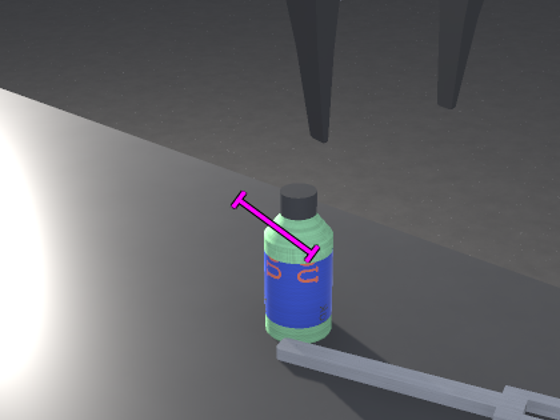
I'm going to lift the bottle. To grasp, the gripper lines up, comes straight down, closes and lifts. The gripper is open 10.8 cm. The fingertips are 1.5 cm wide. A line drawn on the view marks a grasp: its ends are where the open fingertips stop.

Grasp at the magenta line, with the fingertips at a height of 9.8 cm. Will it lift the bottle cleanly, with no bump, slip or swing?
No
